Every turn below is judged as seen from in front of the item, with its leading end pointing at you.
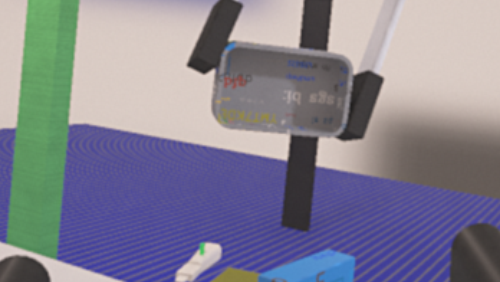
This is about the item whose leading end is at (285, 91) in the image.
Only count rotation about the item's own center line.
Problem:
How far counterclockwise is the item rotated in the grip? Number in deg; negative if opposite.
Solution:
20
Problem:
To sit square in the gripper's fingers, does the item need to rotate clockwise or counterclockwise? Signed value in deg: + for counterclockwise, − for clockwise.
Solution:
-20
